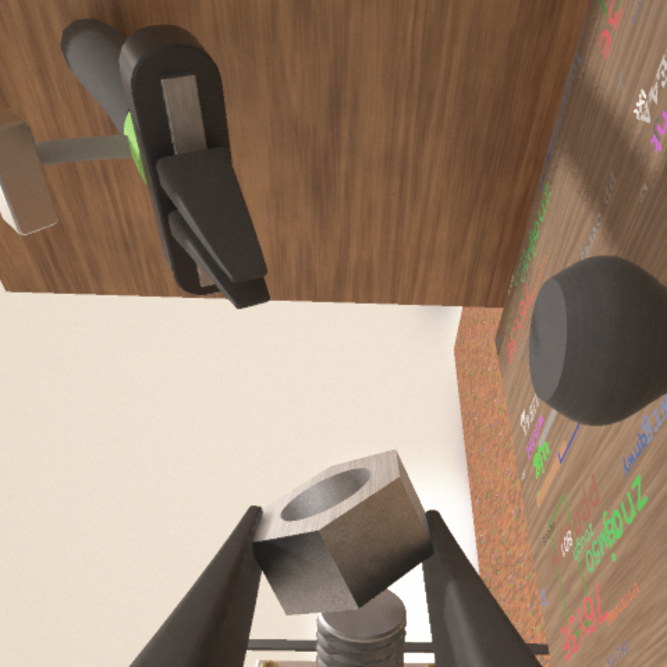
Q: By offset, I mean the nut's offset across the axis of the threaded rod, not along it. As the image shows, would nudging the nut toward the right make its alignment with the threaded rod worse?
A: No
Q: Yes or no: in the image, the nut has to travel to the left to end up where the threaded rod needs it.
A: No
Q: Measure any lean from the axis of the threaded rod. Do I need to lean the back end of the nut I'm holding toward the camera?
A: Yes.
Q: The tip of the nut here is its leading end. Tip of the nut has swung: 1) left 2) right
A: 2
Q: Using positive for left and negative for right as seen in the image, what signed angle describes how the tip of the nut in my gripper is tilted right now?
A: -27°
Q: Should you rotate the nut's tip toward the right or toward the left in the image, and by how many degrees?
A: Toward the left, 27°
